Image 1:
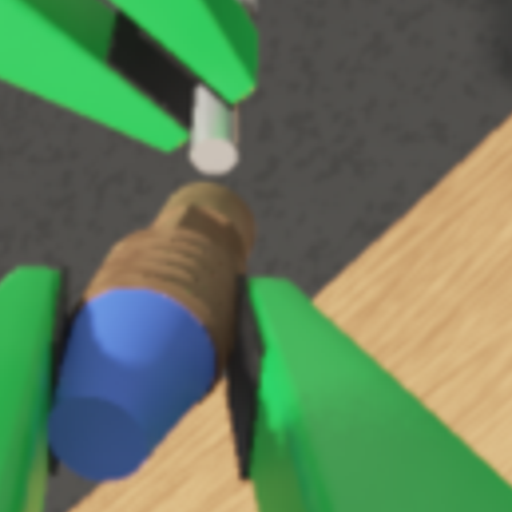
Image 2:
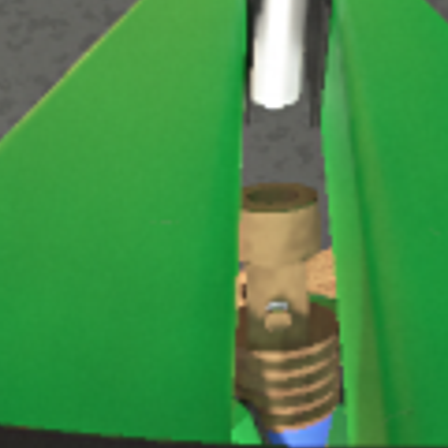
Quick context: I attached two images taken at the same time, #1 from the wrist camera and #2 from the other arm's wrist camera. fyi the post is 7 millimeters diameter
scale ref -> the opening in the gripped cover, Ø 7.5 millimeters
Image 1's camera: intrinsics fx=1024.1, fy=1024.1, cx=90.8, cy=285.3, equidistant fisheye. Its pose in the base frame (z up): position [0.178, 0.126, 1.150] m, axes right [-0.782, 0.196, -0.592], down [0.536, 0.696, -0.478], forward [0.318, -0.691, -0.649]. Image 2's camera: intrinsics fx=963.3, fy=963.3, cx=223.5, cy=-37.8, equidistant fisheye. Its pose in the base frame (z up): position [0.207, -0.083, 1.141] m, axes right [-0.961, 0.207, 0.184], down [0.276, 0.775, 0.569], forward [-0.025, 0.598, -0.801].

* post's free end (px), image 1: (213, 155)
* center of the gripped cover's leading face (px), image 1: (209, 226)
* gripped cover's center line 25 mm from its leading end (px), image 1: (164, 312)
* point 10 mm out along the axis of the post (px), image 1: (210, 199)
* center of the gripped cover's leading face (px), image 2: (273, 195)
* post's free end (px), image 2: (273, 92)
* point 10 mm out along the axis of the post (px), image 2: (269, 151)
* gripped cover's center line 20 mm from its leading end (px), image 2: (278, 319)
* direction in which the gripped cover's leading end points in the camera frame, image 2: [-0.05, -1.00, -0.08]
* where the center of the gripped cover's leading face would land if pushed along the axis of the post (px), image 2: (281, 95)
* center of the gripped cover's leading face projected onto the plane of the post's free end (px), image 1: (214, 149)

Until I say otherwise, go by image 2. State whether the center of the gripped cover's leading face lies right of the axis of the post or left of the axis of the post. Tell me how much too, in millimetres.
1.1 mm right

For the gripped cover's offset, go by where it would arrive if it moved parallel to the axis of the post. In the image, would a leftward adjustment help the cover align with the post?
Yes

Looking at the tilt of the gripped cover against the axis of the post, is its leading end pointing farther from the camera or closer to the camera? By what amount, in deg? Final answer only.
19.6° farther

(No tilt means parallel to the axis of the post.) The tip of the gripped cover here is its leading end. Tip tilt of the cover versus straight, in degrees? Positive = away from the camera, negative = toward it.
+19.6°

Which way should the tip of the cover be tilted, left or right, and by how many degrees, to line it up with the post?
Right, 6.9 degrees

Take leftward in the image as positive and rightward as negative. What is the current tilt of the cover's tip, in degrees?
6.9°
